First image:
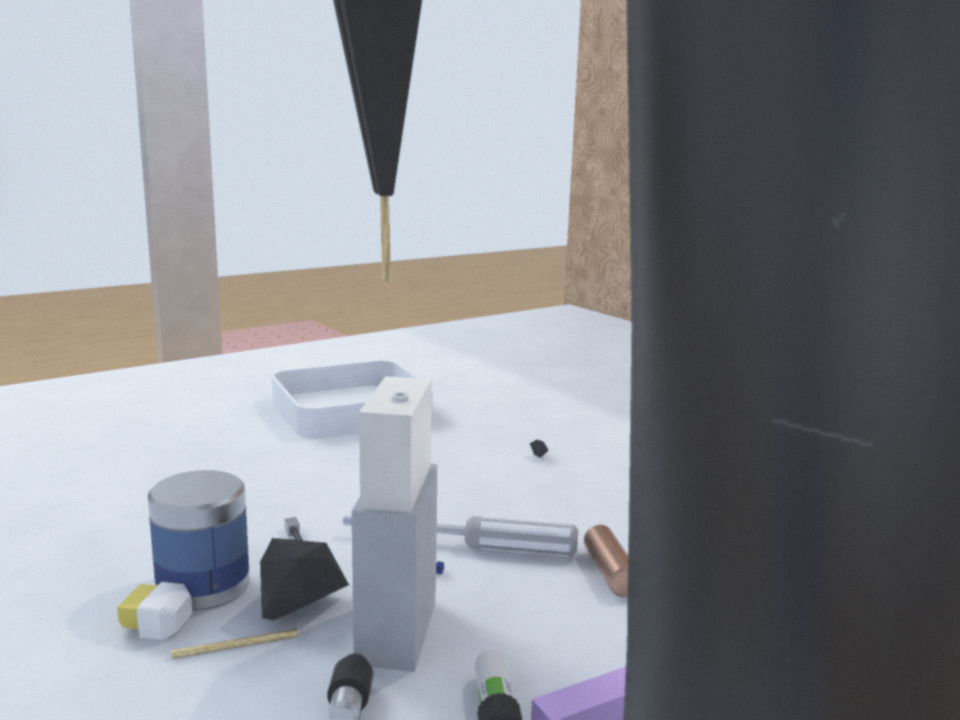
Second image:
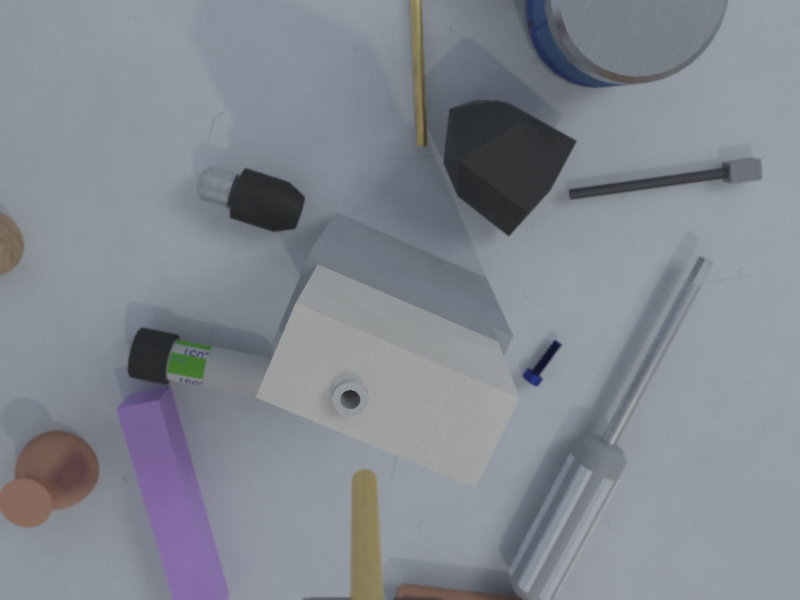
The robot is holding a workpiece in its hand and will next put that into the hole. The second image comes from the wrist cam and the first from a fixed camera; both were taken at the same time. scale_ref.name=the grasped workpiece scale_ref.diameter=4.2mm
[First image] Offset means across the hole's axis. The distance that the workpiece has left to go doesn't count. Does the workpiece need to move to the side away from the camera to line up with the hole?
No
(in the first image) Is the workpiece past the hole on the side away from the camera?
Yes
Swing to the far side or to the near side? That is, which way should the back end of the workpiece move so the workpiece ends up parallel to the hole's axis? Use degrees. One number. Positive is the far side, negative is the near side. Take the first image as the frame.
-3
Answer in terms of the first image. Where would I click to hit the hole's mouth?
(400, 394)
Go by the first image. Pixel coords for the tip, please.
(386, 281)
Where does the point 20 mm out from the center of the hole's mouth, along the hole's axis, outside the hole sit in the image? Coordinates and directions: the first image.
(400, 354)
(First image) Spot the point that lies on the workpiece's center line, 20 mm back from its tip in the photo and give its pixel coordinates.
(385, 238)
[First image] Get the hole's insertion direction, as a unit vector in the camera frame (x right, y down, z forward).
[-0.03, 0.96, 0.27]
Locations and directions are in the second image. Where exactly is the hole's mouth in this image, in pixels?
(350, 399)
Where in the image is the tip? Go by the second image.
(364, 480)
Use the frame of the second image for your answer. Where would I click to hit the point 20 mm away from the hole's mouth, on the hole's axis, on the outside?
(343, 432)
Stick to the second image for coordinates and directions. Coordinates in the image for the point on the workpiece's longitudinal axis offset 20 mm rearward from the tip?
(365, 539)
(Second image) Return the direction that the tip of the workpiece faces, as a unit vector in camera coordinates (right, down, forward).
[-0.06, -0.21, 0.98]
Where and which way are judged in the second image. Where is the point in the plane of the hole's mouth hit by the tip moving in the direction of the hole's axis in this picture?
(376, 378)
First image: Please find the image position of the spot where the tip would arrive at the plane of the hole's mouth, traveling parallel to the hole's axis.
(386, 391)
